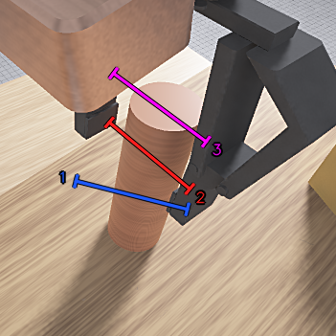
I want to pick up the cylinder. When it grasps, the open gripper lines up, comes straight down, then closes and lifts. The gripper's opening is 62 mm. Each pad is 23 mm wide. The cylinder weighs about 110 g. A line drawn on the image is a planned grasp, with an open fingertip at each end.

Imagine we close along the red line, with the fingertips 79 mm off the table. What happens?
It's held firmly, and lifts cleanly.
